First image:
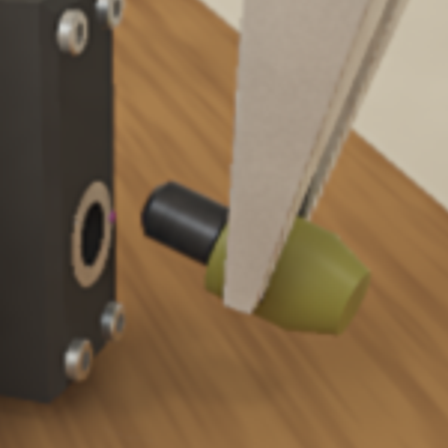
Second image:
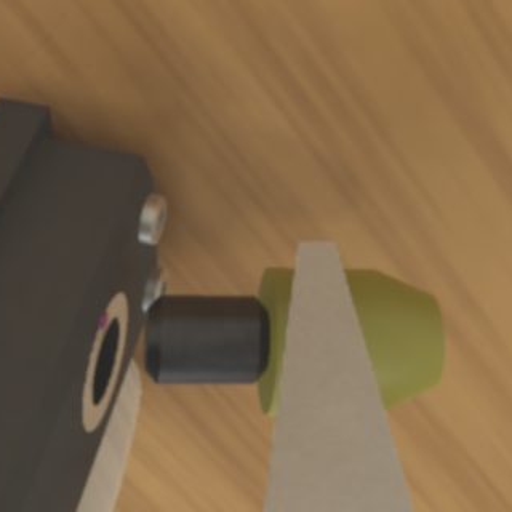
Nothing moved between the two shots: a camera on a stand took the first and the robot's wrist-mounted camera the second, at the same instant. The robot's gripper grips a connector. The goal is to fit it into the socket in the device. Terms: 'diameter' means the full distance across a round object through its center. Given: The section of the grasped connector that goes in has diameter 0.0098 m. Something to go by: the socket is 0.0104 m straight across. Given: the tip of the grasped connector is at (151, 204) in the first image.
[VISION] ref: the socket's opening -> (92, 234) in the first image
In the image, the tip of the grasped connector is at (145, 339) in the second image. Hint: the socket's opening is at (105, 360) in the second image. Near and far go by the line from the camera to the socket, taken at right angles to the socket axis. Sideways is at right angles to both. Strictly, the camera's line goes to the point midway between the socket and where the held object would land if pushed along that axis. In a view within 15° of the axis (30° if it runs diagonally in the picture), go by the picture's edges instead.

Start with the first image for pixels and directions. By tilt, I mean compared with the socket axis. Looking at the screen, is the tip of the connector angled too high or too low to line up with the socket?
Too high

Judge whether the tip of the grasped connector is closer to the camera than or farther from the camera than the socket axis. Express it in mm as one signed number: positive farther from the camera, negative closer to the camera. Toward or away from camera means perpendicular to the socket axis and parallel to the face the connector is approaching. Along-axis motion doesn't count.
8
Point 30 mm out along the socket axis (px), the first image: (287, 260)
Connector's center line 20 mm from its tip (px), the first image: (267, 261)
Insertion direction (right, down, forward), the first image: [-0.87, -0.11, 0.48]
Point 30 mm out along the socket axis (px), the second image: (348, 411)
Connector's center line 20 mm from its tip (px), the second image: (316, 339)
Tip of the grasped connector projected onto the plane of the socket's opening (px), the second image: (95, 328)
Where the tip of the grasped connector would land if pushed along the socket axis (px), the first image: (114, 200)
